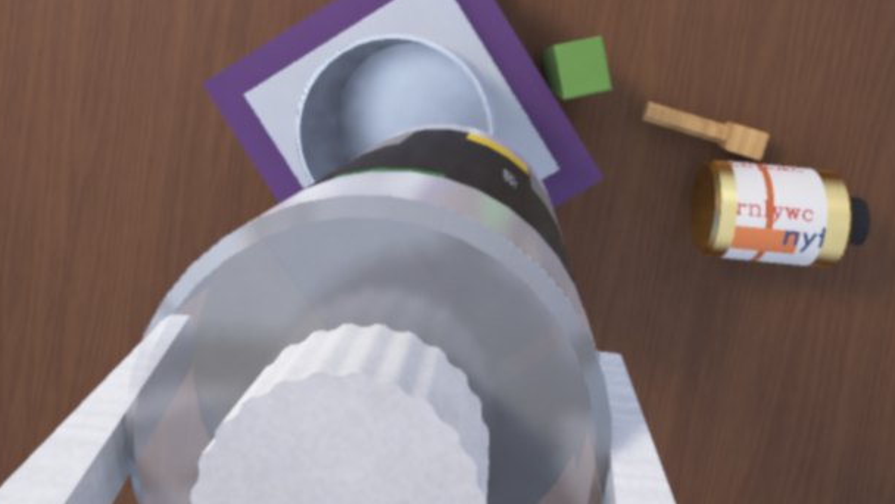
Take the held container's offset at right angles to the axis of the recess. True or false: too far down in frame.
True
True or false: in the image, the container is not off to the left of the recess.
True
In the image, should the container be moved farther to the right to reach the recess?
No
